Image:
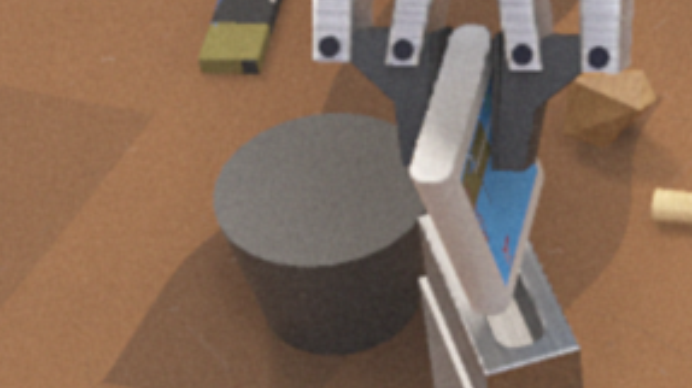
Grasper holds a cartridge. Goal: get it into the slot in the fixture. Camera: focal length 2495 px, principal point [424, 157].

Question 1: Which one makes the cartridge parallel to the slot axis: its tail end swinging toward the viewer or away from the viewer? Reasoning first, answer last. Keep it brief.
Leading end at [507, 239]
50 mm back along its center line: [451, 103]
If it were straight, that would be at [489, 61]
The difference has a component of 31.1 px toward the viewer
At about 3.3 px/mm, that's 31.1 / 3.3 = 9.4 mm
Its tail end leans asin(9.4 / 50) = 11° that way, so its leading end points away from the viewer
Answer: away
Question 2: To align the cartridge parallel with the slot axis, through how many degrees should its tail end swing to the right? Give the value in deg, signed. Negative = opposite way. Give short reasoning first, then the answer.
Leading end at [507, 239]
50 mm back along its center line: [451, 103]
If it were straight, that would be at [489, 61]
The difference has a component of 41.9 px to the left
At about 5.04 px/mm, that's 41.9 / 5.04 = 8.3 mm
Its tail end leans asin(8.3 / 50) = 10° that way, so its leading end points to the right
Answer: 10
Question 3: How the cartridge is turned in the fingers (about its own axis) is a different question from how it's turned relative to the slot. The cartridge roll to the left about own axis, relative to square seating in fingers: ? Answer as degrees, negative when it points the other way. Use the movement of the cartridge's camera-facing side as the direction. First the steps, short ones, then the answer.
Across its leading end, its midline runs from [488, 237] to [527, 240]
Square in the fingers, that would run from [487, 239] to [527, 239]
So it's rolled about 6° to the left
Answer: 6
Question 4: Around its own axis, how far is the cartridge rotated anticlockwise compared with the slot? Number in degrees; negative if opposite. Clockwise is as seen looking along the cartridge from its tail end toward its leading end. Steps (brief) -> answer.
Across its leading end, its midline runs from [488, 237] to [527, 240]
Matched to the slot, that would run from [488, 247] to [526, 231]
So it's rolled about 33° clockwise
Answer: -33
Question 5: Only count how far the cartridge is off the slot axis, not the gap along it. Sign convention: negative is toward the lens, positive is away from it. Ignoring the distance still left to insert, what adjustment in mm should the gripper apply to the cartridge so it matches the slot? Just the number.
-3.1
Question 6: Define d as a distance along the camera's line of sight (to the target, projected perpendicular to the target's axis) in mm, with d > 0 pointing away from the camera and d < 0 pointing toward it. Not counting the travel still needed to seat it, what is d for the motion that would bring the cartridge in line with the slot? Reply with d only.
-3.1
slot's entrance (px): [496, 279]
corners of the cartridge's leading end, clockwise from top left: [508, 163], [547, 166], [506, 318], [466, 314]
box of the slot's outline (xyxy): [451, 217, 543, 344]
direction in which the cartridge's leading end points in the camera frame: [0.25, 0.56, 0.79]
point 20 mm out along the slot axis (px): [489, 212]
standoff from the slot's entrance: 8.7 mm
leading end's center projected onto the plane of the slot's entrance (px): [510, 267]
